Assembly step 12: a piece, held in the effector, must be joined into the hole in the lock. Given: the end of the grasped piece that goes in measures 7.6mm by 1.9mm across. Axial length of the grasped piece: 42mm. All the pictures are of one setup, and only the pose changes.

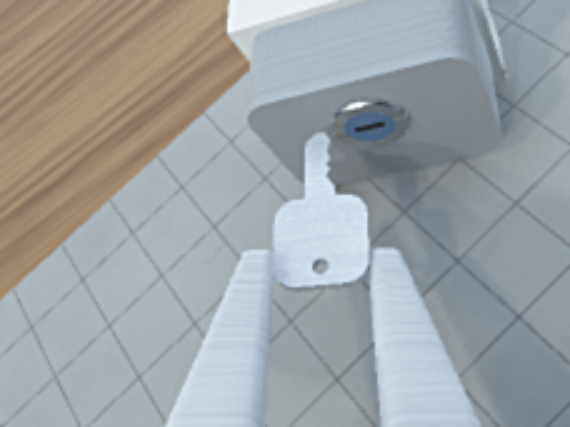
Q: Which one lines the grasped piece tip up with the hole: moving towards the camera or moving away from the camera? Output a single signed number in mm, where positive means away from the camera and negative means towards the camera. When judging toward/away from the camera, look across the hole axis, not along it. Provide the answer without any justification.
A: 1.3
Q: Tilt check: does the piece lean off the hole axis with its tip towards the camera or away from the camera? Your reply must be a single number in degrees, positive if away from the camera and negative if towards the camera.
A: 0
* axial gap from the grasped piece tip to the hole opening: 2.8 mm

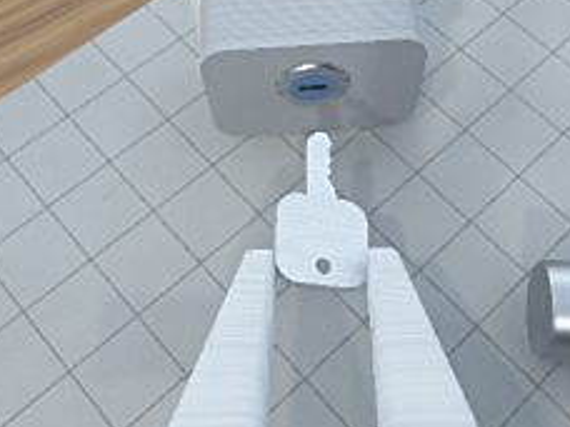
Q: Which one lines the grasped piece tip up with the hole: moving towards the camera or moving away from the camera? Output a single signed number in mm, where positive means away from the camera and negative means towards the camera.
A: 7.6
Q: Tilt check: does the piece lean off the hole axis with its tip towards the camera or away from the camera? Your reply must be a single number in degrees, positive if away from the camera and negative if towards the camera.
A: 5
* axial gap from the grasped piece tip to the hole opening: 19.4 mm

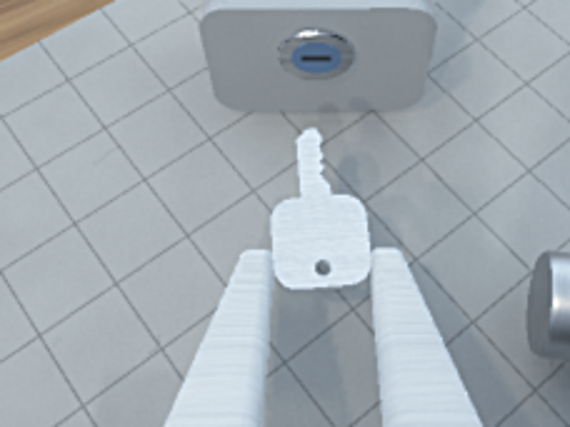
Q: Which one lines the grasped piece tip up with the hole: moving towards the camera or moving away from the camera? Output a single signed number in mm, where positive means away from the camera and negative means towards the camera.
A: -1.5
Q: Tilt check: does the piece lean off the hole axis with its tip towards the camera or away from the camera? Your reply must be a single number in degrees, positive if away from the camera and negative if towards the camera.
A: -2
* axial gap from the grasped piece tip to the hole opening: 22.1 mm

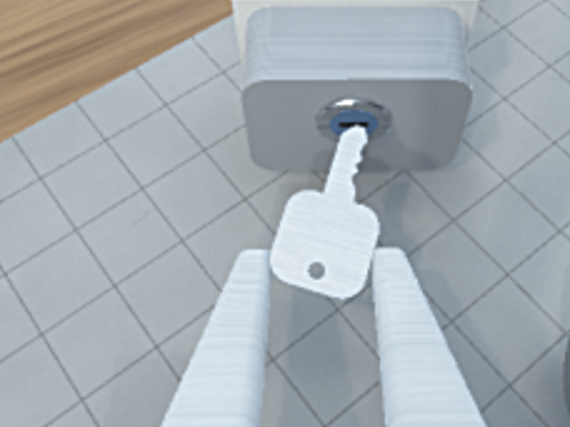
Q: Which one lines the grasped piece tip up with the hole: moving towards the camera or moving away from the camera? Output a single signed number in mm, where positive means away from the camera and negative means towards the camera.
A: 15.1
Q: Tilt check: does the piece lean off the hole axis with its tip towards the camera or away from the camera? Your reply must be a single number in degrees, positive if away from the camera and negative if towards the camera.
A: -12
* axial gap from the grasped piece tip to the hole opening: 11.7 mm

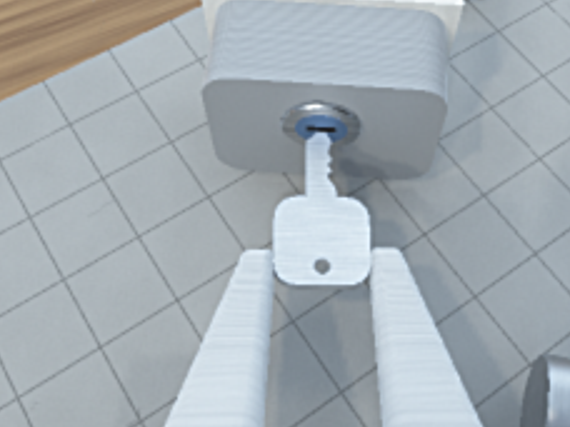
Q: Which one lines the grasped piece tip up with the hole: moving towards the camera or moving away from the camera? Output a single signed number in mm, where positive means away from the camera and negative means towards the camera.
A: 0.0
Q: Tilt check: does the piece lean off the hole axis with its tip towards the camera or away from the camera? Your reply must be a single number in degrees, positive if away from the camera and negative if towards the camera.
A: 2
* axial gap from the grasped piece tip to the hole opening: 1.6 mm
